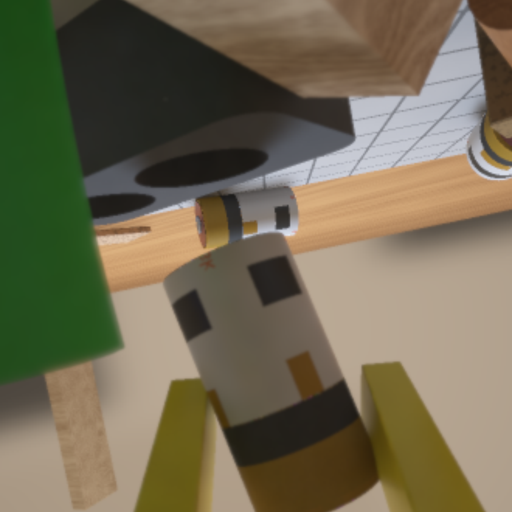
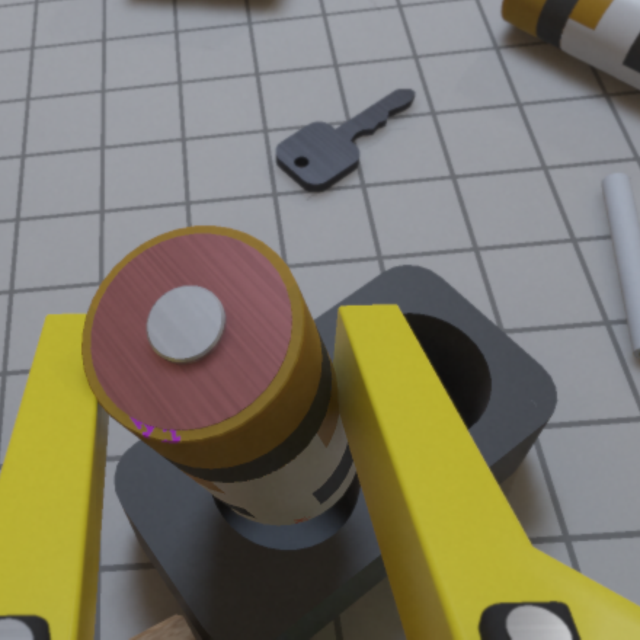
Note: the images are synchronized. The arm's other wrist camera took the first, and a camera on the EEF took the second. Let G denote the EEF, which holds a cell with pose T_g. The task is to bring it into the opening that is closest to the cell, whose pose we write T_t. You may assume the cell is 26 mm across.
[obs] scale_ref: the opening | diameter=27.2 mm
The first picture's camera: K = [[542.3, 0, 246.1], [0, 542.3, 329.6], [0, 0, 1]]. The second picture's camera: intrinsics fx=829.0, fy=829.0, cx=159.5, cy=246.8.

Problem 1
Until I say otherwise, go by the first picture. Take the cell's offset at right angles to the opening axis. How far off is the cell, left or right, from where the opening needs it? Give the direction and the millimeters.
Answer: 0.9 mm right
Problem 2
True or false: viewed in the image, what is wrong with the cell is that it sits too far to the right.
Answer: True
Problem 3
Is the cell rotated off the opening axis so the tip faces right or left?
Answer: Left
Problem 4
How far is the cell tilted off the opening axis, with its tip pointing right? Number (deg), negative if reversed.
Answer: -12
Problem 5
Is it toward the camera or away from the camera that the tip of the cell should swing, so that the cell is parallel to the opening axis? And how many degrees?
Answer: Toward, 7°
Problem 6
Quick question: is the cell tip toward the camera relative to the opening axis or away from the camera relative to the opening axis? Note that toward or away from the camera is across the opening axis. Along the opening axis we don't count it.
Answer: Toward
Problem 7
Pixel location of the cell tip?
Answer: (223,259)
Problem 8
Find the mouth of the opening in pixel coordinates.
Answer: (202,170)
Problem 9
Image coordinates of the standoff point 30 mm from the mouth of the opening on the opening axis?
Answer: (229,317)
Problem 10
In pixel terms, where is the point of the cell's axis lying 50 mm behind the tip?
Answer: (320,495)
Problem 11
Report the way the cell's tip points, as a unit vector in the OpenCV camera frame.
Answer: [-0.38, -0.92, 0.05]
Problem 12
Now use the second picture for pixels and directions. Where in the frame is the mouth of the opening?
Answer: (283,472)
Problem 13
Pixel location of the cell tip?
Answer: (279,442)
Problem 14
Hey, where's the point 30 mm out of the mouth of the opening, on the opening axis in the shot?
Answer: (284,401)
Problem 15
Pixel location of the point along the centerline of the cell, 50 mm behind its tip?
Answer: (187,326)
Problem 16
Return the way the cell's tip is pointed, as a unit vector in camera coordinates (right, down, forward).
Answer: [0.32, 0.45, 0.83]
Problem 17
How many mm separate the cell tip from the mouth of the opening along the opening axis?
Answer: 18.3 mm
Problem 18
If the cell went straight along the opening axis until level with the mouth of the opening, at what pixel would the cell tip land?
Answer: (279,481)
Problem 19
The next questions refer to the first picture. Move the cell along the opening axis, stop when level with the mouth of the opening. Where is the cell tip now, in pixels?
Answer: (206,167)
